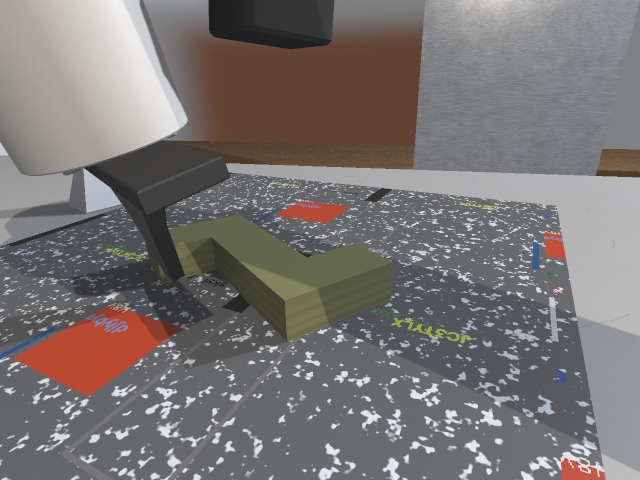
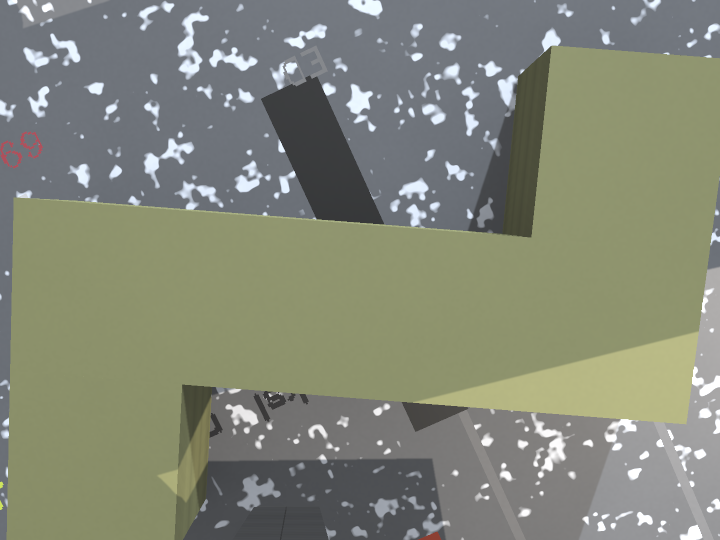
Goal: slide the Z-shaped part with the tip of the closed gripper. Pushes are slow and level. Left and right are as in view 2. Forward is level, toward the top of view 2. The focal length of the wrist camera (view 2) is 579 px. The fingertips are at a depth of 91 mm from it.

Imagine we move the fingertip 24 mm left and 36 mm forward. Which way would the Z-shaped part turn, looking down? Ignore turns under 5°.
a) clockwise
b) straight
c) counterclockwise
a
